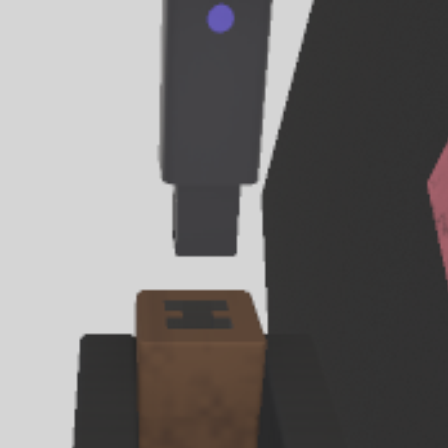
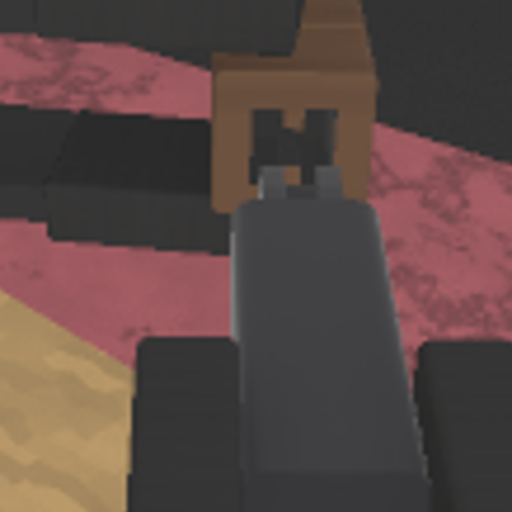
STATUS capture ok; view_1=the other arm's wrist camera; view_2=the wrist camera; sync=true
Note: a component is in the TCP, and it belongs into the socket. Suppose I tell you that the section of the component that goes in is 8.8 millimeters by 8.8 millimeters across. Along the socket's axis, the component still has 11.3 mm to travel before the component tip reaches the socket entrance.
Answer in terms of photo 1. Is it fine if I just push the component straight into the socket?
Yes. It's lined up and straight, so slide it straight in.
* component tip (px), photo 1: (202, 246)
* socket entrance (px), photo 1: (197, 314)
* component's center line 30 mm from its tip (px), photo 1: (213, 33)
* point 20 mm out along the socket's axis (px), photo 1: (203, 189)
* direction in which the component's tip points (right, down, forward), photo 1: [0.00, 0.89, 0.45]
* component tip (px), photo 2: (297, 198)
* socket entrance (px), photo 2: (292, 147)
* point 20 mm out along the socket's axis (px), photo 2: (302, 236)
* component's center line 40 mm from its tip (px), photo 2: (321, 423)
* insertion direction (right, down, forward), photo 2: [-0.02, -0.57, 0.82]
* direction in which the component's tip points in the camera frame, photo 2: [-0.02, -0.57, 0.82]
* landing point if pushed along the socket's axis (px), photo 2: (292, 149)
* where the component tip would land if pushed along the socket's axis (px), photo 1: (199, 314)
